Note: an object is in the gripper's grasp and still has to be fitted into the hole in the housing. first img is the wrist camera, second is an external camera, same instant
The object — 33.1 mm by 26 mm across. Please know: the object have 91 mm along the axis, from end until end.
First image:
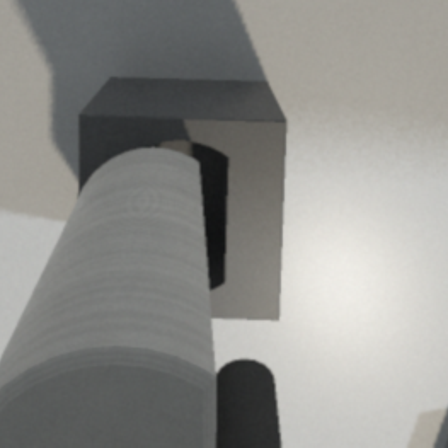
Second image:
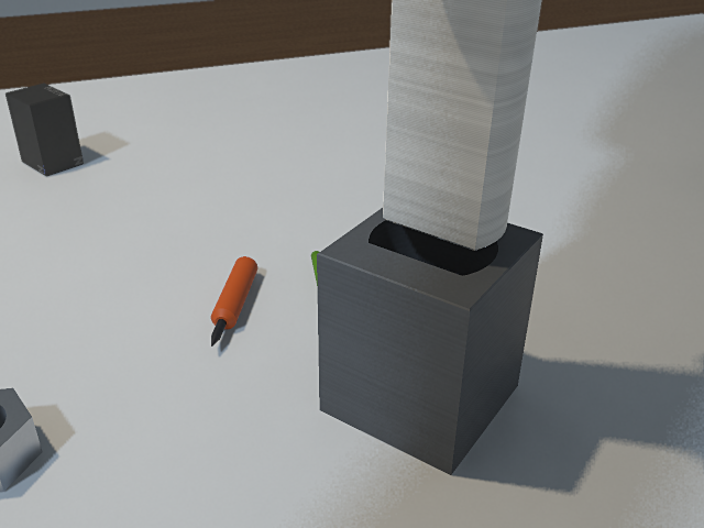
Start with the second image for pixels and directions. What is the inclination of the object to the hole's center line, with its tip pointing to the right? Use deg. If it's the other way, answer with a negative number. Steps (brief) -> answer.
Tip at (444, 221)
50 mm back along its center line: (462, 36)
If it were straight, that would be at (460, 33)
The difference has a component of 2.2 px to the right
At about 4.35 px/mm, that's 2.2 / 4.35 = 0.5 mm
Its tail end leans asin(0.5 / 50) = 1° that way, so its tip points to the left
Final answer: -1
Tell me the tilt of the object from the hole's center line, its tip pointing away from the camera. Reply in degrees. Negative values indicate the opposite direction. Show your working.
Tip at (444, 221)
50 mm back along its center line: (462, 36)
If it were straight, that would be at (460, 33)
The difference has a component of 2.3 px nearer to the camera
At about 1.16 px/mm, that's 2.3 / 1.16 = 2.0 mm
Its tail end leans asin(2.0 / 50) = 2° that way, so its tip points further from the camera
Final answer: 2
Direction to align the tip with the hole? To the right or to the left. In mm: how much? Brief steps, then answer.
Tip at (444, 221), hole at (433, 242)
Gap along the axis ≈ 3.9 mm
Pushed straight in, it lands at (442, 234)
Its miss has a component of 9.2 px to the right
Scale that way ≈ 3.74 px/mm
Offset = 9.2 / 3.74 = 2.5 mm
Final answer: Left, 2.5 mm
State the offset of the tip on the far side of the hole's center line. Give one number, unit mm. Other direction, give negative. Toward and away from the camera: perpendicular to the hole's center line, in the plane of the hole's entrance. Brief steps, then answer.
The second image: tip at (444, 221), hole at (433, 242)
The first image: tip at (153, 224), hole at (180, 219)
Let g be the gap along the axis, d the offset away from the second image's camera, and s the offset to the right in the second image
s ≈ 2.5 mm
In the second image it looks 5.8 mm out along the axis: 0.86 g + 0.5 d = 5.8
In the first image it looks -5.5 mm across the axis (right is positive): -0.85 d - 0.52 s = -5.5
Solving: g = 3.9 mm, d = 4.9 mm
Final answer: 4.9
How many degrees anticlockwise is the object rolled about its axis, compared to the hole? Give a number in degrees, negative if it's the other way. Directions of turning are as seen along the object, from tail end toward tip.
1
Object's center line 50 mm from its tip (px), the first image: (139, 328)
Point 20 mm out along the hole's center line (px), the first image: (176, 253)
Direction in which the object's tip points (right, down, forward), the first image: [0.00, -0.07, 1.00]
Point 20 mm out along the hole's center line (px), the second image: (438, 174)
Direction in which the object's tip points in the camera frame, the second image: [-0.01, 0.82, 0.57]
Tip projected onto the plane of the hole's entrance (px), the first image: (154, 218)
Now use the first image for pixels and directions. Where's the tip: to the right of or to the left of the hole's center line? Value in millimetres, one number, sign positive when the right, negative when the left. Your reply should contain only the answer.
-5.5
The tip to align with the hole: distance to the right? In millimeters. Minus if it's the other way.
5.5
